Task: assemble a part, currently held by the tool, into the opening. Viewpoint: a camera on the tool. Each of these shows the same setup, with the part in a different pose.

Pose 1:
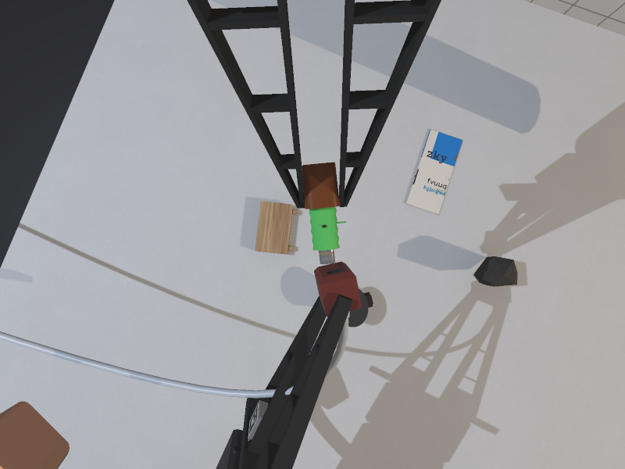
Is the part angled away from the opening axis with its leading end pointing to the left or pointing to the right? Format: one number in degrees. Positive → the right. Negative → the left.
-6

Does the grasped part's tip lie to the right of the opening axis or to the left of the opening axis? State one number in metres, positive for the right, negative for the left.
-0.0030

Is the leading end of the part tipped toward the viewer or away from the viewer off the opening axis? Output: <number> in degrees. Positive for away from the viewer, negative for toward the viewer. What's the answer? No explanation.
-1
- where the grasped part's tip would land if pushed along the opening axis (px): (329, 272)

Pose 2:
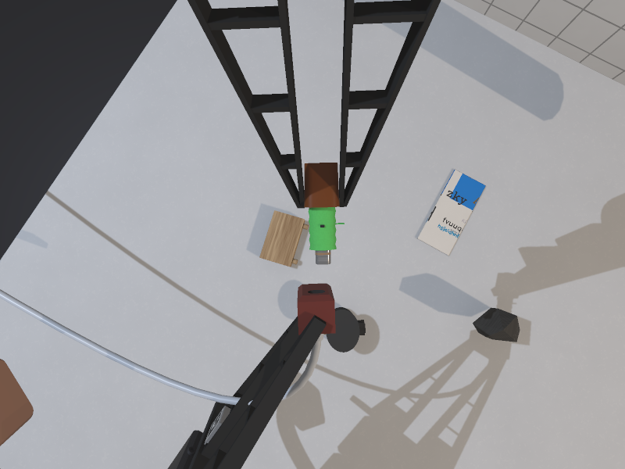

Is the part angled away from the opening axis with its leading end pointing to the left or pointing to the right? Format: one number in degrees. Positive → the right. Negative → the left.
0

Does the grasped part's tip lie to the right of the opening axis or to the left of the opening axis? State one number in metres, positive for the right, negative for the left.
0.0038

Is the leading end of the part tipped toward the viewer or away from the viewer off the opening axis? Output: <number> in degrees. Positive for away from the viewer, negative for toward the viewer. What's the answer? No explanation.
0
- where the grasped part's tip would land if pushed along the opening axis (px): (324, 291)

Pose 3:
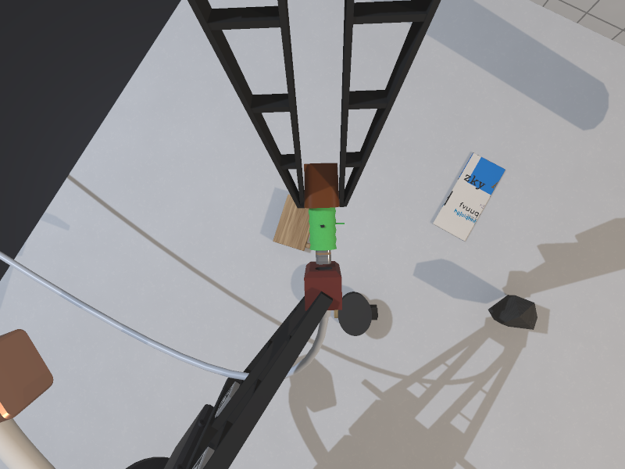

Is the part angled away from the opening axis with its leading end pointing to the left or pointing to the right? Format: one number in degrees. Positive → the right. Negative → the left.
0

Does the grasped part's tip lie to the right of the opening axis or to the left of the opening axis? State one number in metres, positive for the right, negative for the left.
0.0000

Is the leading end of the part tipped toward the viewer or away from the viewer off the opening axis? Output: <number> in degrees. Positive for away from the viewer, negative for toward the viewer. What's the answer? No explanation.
0
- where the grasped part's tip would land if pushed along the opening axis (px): (323, 268)

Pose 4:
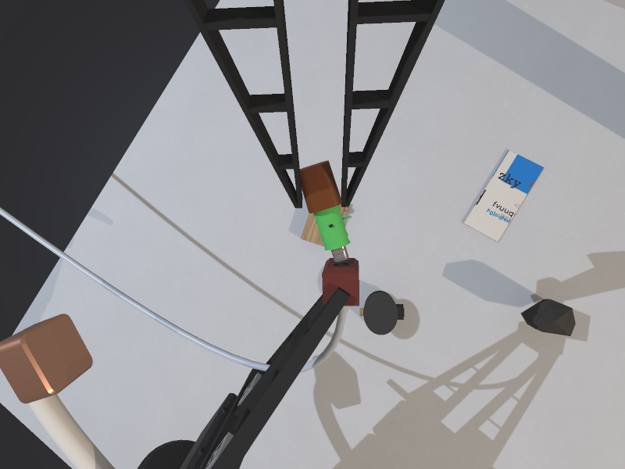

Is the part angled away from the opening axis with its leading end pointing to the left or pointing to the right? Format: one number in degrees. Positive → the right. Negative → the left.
15

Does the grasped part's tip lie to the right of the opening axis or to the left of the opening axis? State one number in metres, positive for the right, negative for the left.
-0.0002

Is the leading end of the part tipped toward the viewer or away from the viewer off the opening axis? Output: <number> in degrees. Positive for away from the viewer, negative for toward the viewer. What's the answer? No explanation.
7
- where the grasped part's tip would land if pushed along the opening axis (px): (341, 264)

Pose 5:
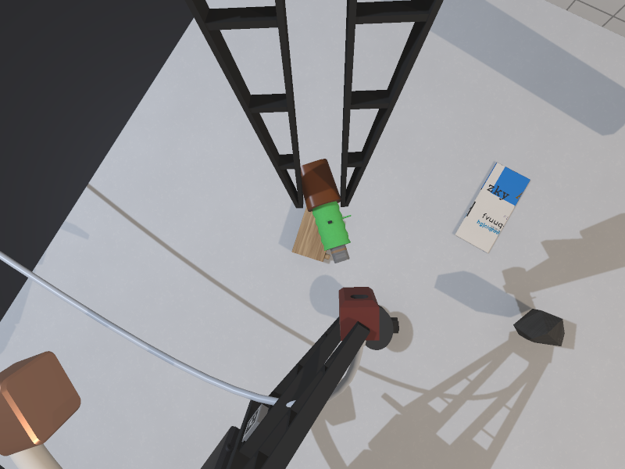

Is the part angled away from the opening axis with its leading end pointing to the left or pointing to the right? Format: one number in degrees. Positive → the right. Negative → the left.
17

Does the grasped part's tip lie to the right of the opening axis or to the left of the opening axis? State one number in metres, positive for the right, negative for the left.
-0.0078

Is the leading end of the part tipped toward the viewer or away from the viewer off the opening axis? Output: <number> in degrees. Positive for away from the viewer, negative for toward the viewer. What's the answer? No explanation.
-14
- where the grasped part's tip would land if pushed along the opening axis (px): (343, 297)

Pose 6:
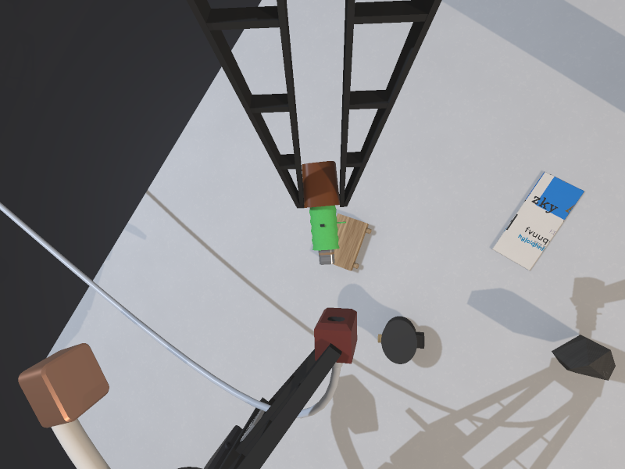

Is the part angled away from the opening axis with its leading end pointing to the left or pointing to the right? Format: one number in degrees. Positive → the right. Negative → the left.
3

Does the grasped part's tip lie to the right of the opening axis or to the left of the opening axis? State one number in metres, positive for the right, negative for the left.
-0.0037

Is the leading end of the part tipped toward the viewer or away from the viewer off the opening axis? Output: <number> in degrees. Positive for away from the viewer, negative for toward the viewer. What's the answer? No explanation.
-5
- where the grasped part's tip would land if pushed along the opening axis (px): (328, 317)

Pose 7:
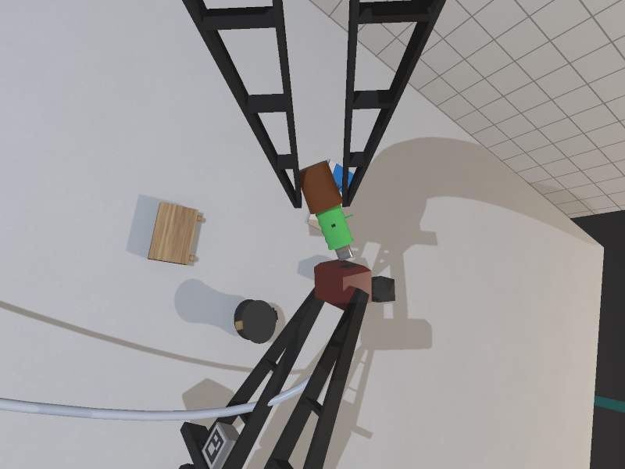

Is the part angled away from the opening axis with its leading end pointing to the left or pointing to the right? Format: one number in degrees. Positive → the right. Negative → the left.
18

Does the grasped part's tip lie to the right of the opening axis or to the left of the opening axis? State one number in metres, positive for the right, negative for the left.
-0.0011

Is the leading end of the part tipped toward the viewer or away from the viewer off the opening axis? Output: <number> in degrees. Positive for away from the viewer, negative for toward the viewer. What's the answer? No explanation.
8
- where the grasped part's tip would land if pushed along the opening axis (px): (346, 265)

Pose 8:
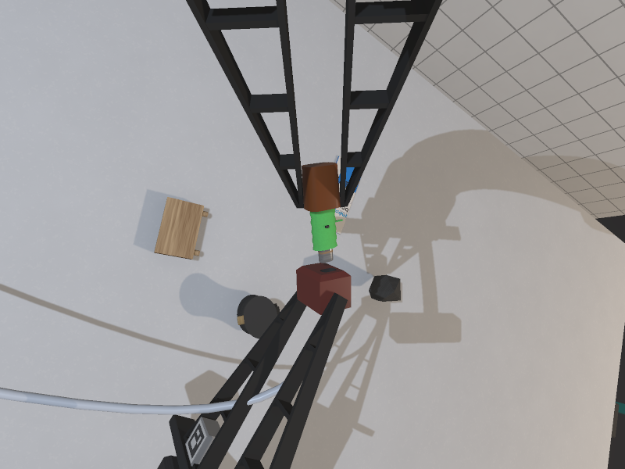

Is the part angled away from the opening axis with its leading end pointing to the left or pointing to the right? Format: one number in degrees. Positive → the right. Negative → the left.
3

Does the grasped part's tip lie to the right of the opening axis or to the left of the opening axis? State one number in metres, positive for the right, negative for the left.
-0.0010

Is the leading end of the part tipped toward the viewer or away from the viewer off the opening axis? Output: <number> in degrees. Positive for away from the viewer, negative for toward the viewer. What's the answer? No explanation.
8
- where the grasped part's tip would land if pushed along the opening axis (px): (326, 268)
